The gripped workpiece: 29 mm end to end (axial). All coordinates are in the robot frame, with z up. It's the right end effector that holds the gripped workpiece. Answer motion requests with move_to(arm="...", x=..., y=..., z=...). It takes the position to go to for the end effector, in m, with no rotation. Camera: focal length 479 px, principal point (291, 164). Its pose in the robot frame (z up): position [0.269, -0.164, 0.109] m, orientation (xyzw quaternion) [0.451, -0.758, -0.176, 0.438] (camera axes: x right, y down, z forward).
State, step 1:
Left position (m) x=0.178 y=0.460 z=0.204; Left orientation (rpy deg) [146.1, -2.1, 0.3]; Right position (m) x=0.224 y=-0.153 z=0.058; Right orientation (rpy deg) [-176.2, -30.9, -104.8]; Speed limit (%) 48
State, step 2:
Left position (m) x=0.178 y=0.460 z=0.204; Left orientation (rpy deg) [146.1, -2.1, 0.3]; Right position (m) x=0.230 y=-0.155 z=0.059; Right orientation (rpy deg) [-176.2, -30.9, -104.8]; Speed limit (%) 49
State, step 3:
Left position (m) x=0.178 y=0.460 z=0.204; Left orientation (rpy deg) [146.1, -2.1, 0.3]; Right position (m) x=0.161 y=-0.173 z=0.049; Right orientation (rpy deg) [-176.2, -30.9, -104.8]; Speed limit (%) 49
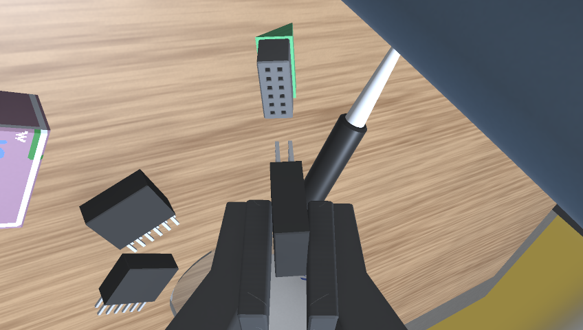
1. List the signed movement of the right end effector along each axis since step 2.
x=-0.069 y=-0.018 z=-0.010
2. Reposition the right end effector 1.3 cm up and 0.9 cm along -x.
move_to(arm="right", x=0.152, y=-0.173, z=0.062)
